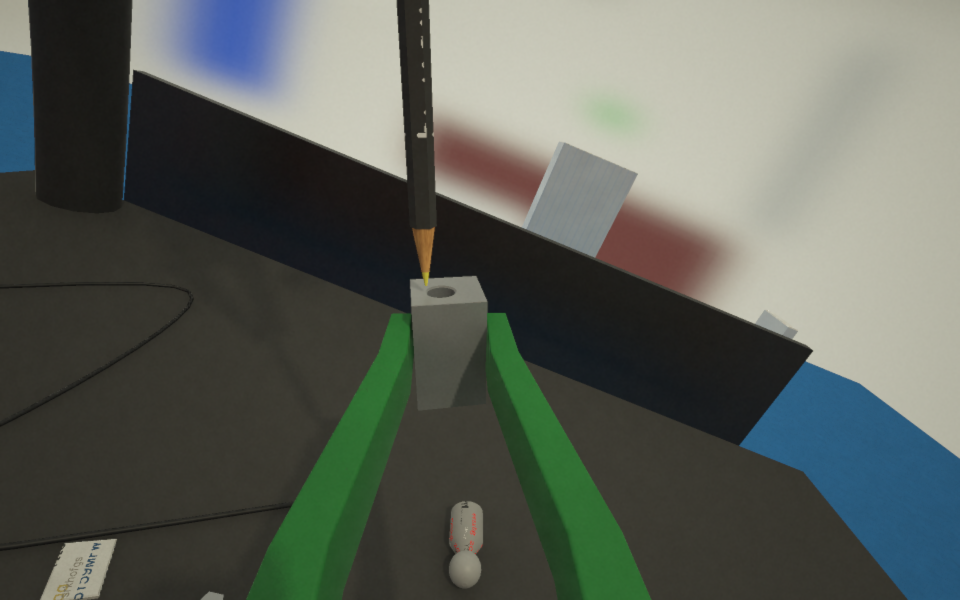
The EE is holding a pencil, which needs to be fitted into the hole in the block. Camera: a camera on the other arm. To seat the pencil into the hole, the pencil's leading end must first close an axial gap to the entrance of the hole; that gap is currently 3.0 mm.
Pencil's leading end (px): [426, 285]
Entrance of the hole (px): [440, 291]
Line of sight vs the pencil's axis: 68°
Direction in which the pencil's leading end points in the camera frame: [-0.01, 0.91, 0.41]
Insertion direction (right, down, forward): [-0.01, 0.91, 0.41]
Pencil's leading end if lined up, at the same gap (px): [440, 284]
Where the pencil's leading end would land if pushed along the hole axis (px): [426, 292]
